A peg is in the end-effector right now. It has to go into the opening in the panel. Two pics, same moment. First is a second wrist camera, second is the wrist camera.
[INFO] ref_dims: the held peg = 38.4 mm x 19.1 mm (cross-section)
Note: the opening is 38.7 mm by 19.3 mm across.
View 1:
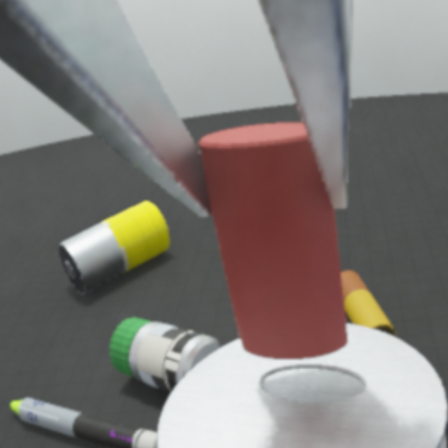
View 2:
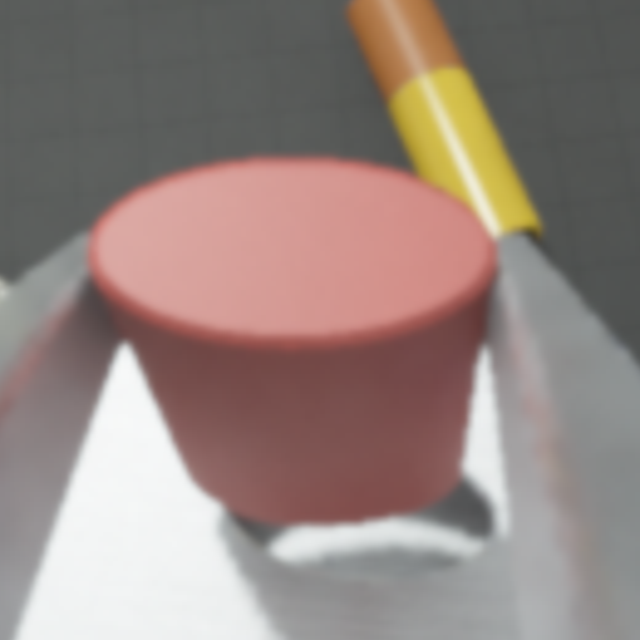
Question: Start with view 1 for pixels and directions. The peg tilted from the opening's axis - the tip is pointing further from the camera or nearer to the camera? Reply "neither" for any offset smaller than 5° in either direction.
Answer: neither

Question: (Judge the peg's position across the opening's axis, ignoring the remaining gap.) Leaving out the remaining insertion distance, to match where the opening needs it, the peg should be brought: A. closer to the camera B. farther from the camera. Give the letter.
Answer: A

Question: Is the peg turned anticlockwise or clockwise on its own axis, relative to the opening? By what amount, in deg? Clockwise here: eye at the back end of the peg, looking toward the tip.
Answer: anticlockwise, 7.3°

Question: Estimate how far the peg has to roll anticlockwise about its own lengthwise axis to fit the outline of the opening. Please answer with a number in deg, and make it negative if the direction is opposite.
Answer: -7.3
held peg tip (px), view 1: (294, 345)
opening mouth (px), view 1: (311, 382)
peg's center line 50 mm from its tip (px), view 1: (273, 215)
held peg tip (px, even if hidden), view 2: (322, 461)
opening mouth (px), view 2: (358, 507)
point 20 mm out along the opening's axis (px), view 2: (355, 472)
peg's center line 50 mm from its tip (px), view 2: (304, 341)
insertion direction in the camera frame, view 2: [0.00, 0.48, 0.88]
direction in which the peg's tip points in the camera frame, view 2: [0.00, 0.48, 0.88]
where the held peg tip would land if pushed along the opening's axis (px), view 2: (326, 487)
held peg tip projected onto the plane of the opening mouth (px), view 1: (300, 377)
